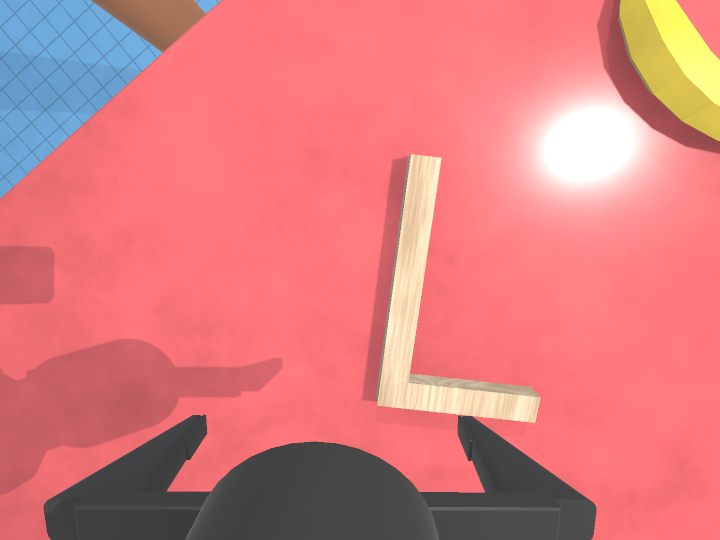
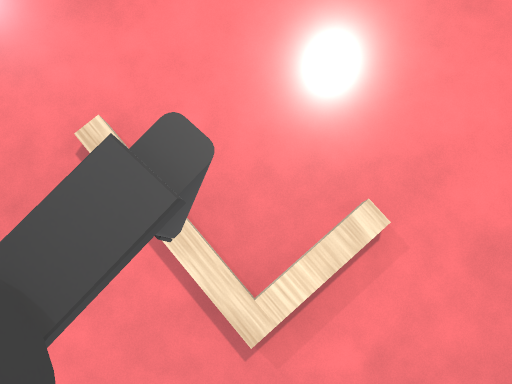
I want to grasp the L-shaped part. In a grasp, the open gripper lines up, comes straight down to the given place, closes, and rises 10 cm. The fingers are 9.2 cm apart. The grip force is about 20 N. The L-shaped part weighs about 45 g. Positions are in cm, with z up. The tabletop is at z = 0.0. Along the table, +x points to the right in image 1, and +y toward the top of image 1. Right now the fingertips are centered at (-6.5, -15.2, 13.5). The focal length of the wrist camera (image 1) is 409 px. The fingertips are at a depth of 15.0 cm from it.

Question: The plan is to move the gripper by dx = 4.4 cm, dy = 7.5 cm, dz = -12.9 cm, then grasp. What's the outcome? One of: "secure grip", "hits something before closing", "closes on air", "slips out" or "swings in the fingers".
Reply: secure grip

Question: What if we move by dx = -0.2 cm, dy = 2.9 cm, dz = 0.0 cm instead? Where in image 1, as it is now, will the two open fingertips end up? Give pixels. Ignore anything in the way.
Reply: (195, 348) and (455, 349)

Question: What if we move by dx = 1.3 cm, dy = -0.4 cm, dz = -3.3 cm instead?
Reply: (263, 392) and (469, 393)

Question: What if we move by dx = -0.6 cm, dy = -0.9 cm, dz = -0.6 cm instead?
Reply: (199, 435) and (437, 436)

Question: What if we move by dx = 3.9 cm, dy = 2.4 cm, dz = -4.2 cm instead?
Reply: (323, 326) and (524, 326)
